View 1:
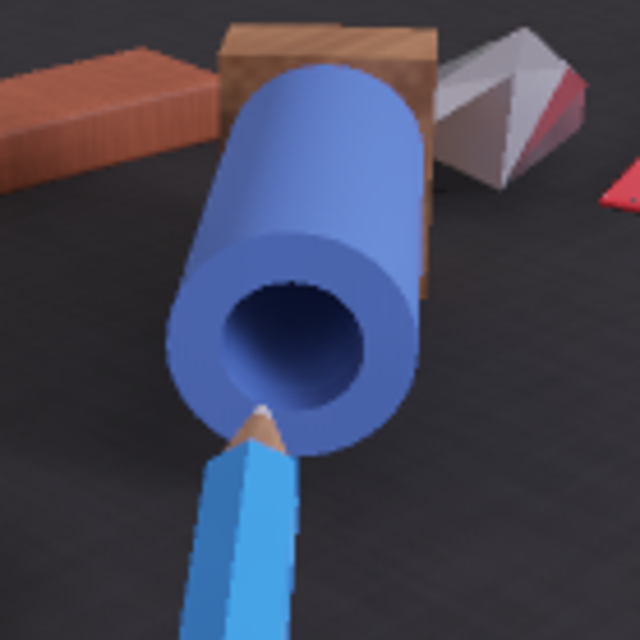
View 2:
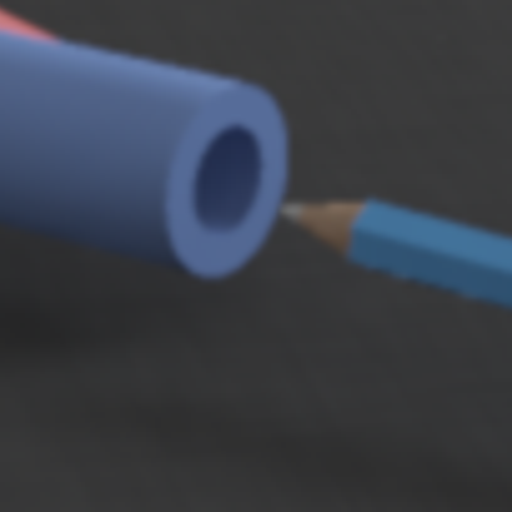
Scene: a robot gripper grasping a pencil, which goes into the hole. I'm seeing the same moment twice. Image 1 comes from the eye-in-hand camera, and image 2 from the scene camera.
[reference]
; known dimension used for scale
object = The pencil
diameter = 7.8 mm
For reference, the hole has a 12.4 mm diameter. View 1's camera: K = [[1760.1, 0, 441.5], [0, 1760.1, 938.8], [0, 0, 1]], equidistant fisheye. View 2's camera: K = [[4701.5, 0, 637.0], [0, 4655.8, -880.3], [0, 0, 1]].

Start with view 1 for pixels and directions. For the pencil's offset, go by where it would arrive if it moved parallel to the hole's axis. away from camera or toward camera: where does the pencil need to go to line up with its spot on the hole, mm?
toward camera, 1.4 mm

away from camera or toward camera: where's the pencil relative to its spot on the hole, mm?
away from camera, 1.4 mm

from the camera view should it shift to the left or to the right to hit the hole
to the right

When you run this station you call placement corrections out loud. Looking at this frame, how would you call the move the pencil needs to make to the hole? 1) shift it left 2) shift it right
2

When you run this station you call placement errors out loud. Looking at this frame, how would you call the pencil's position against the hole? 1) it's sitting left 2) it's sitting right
1

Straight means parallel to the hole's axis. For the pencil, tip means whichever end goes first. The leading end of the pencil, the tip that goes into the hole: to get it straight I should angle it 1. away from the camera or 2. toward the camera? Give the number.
1

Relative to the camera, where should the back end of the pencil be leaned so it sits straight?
Toward the camera

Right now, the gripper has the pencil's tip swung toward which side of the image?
Left
